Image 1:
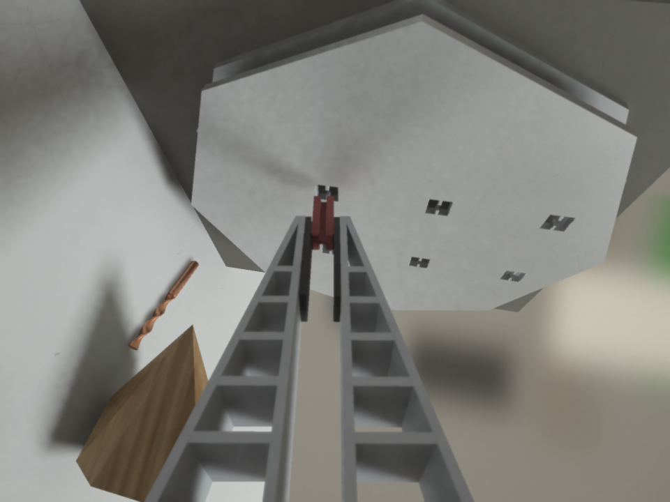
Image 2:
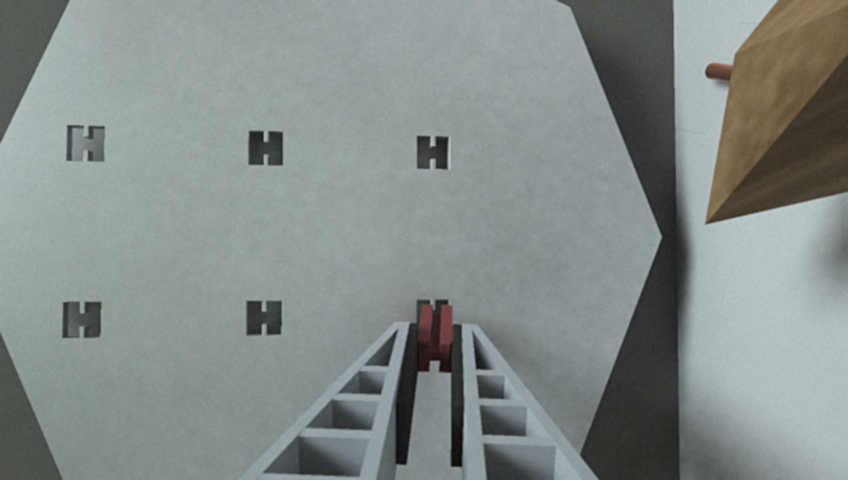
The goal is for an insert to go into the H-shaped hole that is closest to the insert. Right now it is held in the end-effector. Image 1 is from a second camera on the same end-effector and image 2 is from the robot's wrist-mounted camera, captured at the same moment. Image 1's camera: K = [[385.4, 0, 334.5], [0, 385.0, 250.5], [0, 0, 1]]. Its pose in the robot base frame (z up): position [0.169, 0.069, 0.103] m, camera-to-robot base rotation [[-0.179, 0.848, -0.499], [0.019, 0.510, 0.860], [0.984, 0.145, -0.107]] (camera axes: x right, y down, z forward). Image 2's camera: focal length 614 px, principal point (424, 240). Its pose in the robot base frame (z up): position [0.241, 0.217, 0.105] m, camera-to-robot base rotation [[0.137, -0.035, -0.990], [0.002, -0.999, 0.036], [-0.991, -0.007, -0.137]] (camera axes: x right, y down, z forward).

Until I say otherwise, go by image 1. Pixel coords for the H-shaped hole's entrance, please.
(327, 193)
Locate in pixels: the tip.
(324, 203)
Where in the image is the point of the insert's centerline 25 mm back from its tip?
(322, 242)
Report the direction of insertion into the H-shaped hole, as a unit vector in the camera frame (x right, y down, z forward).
[0.18, -0.85, 0.50]
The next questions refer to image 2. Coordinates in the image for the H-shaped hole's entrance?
(433, 316)
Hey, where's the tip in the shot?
(437, 318)
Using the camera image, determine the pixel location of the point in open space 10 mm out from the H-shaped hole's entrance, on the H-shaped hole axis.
(438, 319)
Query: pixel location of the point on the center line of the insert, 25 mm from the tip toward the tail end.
(434, 356)
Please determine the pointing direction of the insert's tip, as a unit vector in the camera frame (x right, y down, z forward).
[0.05, -0.25, 0.97]
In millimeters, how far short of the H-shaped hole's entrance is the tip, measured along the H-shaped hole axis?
5.7 mm
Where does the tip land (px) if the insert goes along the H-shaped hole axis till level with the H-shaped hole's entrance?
(434, 316)
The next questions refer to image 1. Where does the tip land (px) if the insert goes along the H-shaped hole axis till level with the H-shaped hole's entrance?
(326, 193)
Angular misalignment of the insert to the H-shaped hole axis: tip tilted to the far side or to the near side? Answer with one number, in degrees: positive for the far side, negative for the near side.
+18
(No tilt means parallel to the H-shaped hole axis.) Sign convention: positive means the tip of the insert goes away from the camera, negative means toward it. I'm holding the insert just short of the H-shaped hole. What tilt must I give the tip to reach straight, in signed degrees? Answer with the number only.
-18
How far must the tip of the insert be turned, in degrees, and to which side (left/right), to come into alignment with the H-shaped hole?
7 degrees, right
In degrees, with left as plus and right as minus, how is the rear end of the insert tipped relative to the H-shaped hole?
-7°
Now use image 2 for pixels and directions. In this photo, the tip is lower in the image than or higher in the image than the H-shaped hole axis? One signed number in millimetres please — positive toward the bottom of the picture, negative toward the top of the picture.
0.0
